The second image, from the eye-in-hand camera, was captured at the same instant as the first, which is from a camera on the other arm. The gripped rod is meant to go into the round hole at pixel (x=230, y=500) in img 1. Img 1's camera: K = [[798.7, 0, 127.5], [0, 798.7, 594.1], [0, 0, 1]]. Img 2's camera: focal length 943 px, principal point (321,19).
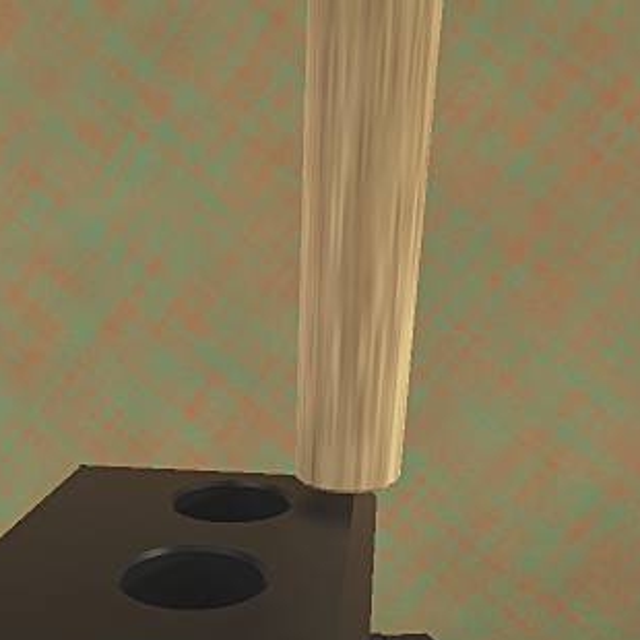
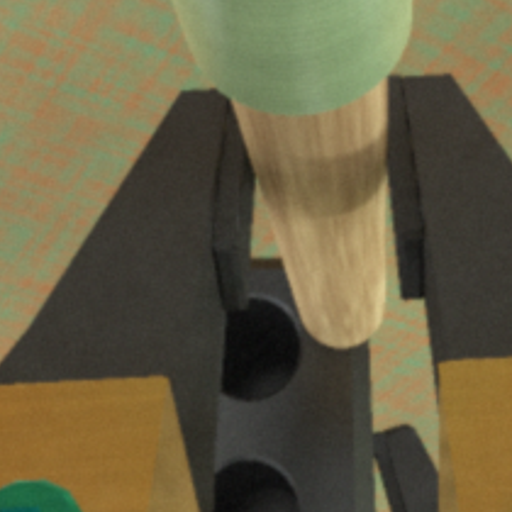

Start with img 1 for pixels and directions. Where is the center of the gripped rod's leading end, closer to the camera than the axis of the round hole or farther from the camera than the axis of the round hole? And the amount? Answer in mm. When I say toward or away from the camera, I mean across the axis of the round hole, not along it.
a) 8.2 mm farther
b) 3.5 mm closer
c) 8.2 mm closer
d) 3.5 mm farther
d

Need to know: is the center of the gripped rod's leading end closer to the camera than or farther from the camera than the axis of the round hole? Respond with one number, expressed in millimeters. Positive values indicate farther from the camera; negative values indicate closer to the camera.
+3.5

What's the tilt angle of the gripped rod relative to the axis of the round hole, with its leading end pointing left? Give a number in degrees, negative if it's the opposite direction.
-1

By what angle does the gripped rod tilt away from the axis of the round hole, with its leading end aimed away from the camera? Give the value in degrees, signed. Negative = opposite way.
+2

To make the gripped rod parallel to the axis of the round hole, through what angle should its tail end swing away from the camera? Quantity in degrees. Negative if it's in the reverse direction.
+2
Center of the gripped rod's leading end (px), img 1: (346,477)
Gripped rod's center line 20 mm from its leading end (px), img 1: (357,281)
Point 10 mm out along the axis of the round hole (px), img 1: (232,408)
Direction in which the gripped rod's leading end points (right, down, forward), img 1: [0.07, 0.88, 0.47]
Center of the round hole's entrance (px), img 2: (250,345)
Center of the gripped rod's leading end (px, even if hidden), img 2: (341,304)
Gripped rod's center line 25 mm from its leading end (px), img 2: (333,247)
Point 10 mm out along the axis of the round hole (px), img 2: (242,325)
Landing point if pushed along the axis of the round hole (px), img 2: (342,307)
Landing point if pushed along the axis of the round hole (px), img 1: (345,492)

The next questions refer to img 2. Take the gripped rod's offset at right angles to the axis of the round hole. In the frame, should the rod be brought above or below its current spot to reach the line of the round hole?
Below
